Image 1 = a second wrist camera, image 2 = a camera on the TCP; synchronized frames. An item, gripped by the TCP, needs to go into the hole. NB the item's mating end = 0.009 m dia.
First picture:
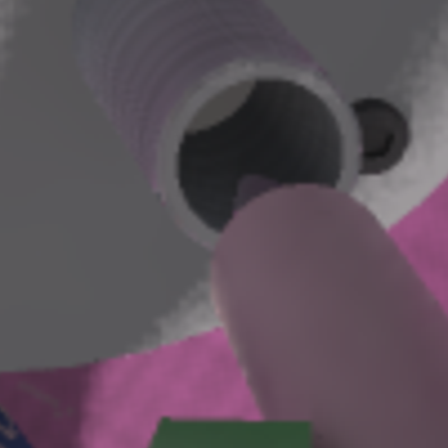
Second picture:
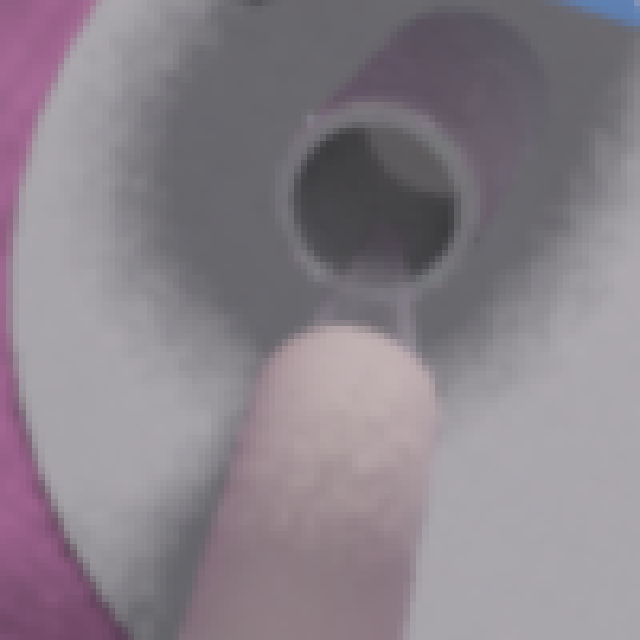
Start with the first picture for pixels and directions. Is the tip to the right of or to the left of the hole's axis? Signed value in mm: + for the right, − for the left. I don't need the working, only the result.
-2
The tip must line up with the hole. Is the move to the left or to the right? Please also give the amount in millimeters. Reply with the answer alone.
right, 2 mm
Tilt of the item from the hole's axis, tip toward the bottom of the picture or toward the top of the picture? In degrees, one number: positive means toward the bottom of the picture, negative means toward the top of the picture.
7
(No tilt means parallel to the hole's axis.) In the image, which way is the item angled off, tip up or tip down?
Tip down
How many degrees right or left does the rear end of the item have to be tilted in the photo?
6° right.
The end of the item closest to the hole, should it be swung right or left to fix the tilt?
It should be swung left.
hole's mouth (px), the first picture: [260, 159]
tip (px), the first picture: [252, 187]
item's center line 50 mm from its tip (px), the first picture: [370, 393]
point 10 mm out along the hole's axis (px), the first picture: [297, 208]
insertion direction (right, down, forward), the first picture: [-0.22, -0.35, 0.91]
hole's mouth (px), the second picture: [374, 205]
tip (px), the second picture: [386, 235]
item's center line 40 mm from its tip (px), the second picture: [315, 546]
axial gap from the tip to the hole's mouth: 6 mm
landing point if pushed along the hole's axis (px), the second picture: [403, 210]
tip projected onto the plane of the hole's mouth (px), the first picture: [231, 159]
